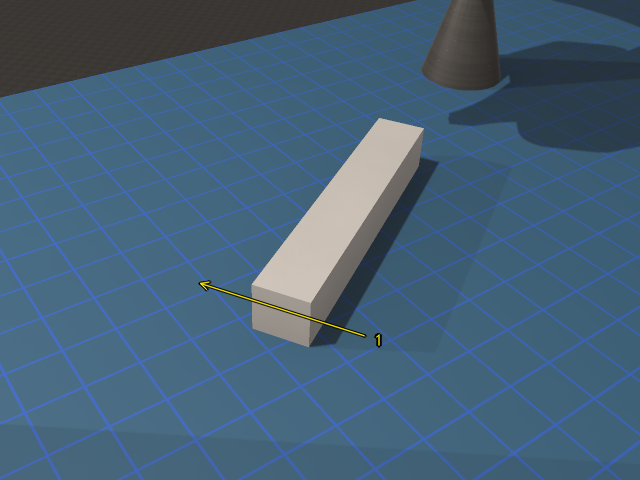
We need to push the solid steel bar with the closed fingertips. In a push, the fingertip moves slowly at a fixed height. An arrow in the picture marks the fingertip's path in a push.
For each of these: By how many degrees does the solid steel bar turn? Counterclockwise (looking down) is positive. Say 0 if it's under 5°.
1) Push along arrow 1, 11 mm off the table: -32
